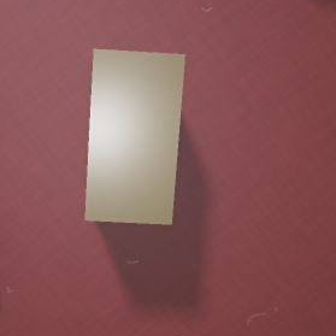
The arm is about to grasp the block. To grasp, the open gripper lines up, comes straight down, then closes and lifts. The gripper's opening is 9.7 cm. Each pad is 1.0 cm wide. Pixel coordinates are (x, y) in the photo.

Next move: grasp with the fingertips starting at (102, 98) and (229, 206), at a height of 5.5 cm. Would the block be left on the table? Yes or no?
Yes
